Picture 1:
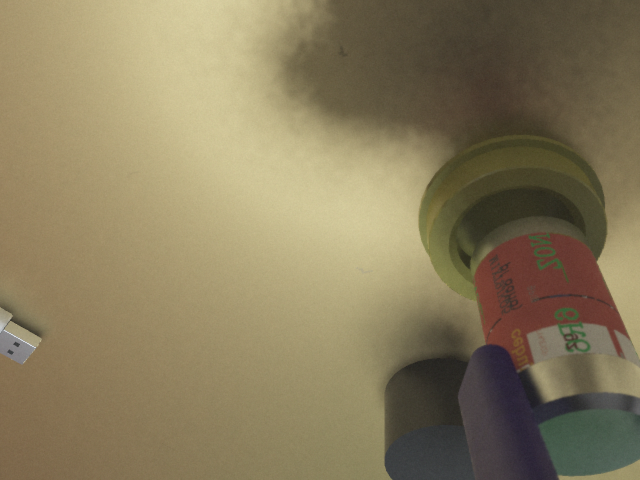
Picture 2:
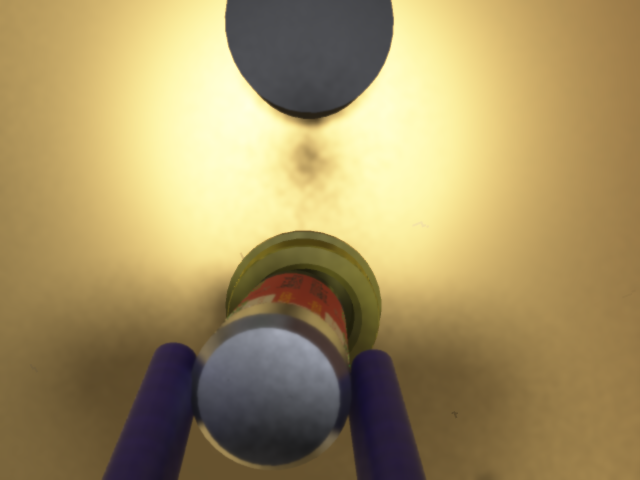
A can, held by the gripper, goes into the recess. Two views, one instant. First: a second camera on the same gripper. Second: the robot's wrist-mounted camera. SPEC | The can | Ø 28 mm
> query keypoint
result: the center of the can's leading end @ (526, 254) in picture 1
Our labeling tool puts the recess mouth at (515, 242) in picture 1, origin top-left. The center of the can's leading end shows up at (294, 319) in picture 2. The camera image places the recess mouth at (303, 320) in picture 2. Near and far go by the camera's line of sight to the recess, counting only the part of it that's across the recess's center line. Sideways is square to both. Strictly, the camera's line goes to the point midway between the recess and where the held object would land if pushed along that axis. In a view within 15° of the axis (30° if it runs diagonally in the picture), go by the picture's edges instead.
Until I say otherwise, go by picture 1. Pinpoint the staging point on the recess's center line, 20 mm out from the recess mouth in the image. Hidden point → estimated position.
(531, 295)
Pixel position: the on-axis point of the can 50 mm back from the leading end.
(585, 440)
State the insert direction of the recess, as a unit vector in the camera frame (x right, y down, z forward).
[0.09, -0.58, 0.81]
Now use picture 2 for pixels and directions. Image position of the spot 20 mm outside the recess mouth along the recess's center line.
(303, 350)
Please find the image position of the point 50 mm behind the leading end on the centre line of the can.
(269, 395)
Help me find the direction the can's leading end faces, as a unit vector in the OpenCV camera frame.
[0.03, -0.09, 1.00]
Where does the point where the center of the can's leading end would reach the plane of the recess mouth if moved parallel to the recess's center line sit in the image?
(294, 315)
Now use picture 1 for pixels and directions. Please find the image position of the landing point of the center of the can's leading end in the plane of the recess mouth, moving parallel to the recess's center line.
(524, 248)
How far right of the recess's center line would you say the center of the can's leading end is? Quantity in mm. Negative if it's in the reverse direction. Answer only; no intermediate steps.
2
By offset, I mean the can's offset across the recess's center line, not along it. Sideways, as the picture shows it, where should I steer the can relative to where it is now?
Further left
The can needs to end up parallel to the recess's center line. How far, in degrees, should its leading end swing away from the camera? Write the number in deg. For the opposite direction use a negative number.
7
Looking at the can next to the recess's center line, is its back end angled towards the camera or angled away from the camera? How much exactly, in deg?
Away, 7°
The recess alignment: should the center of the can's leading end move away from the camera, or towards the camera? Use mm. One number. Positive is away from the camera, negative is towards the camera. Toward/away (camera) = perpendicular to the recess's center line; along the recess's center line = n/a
-2
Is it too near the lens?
No
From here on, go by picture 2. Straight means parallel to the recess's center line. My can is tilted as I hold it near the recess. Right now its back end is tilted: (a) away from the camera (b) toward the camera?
b
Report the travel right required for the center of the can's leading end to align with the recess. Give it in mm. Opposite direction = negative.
3
